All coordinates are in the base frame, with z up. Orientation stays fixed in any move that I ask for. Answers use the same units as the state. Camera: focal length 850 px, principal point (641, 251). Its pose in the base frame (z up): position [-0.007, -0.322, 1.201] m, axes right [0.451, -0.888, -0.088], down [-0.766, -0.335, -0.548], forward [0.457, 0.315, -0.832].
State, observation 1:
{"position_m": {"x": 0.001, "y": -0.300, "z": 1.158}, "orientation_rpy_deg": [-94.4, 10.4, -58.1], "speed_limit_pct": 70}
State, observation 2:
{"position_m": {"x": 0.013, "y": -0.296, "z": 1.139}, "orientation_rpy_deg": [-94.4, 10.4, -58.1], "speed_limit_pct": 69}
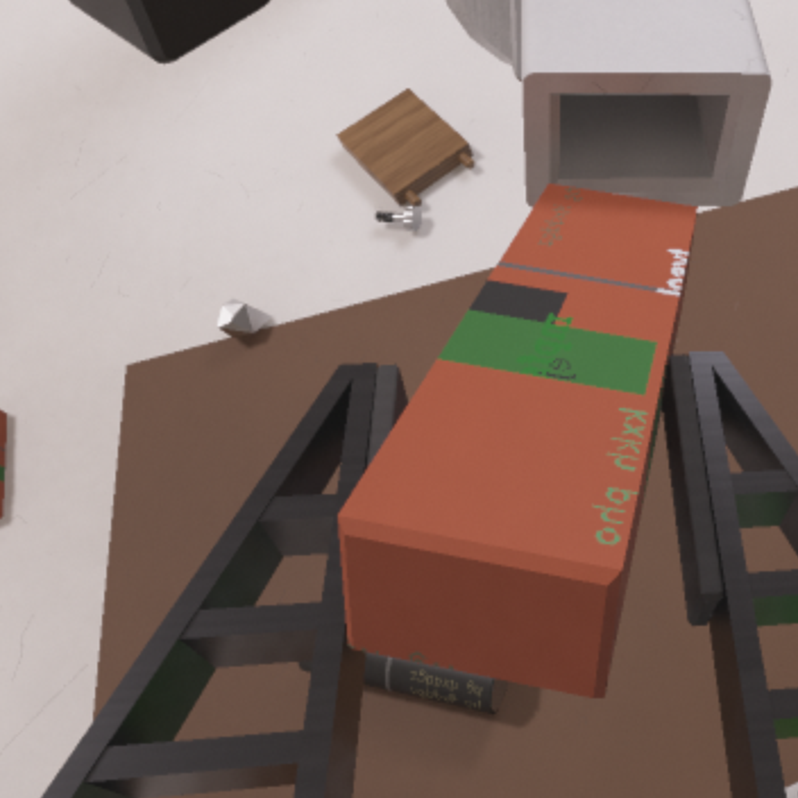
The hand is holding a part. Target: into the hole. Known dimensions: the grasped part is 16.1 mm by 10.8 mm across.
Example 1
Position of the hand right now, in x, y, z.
{"x": 0.013, "y": -0.296, "z": 1.139}
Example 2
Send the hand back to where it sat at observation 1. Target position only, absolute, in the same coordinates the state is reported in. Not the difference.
{"x": 0.001, "y": -0.300, "z": 1.158}
